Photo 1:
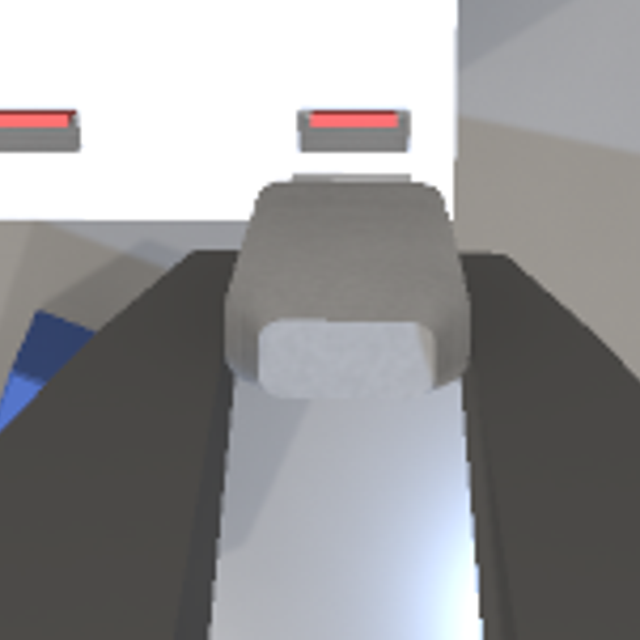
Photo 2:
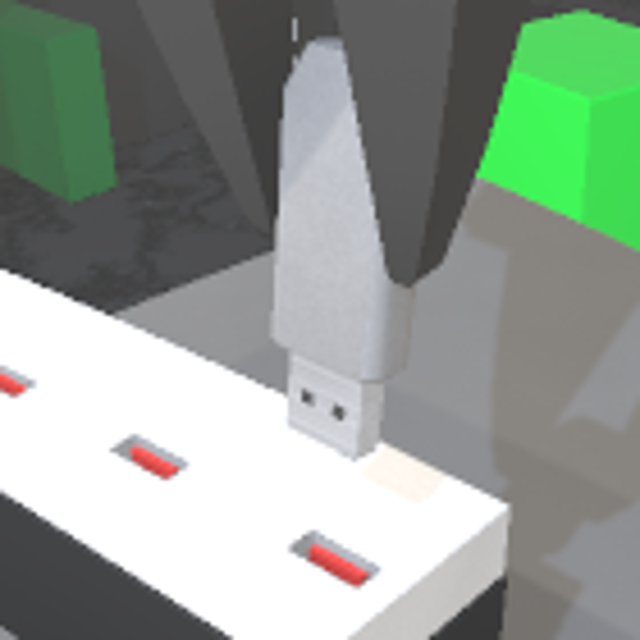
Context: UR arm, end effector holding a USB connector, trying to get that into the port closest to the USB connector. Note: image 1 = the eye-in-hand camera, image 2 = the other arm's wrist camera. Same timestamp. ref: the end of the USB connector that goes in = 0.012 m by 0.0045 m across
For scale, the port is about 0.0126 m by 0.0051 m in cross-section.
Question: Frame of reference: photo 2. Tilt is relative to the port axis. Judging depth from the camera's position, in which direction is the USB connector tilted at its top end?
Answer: Away from the camera's position
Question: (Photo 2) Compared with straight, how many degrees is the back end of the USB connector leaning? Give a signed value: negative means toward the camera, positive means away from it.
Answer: +6°
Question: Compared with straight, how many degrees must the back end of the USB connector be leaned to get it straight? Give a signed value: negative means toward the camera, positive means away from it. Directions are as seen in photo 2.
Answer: -6°
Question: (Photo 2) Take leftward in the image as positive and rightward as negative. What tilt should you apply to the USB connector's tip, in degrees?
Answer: -5°
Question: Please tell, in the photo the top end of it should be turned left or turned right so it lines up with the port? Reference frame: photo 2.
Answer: left
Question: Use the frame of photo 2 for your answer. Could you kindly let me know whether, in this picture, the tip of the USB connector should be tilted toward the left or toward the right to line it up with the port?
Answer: The tip should be tilted toward the right.
